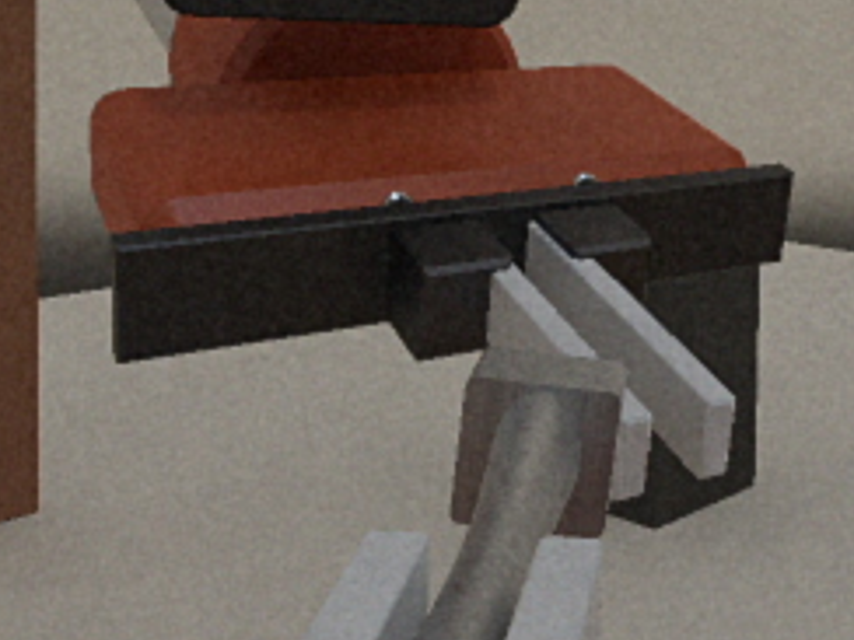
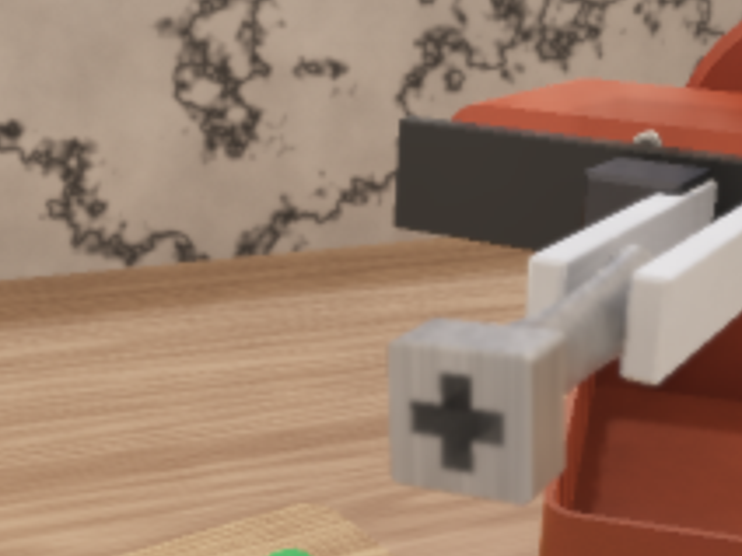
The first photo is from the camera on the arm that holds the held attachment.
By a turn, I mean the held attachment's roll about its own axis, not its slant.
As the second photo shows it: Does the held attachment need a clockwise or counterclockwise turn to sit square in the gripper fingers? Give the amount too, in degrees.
Clockwise, 5°

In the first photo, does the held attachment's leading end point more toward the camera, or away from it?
Away
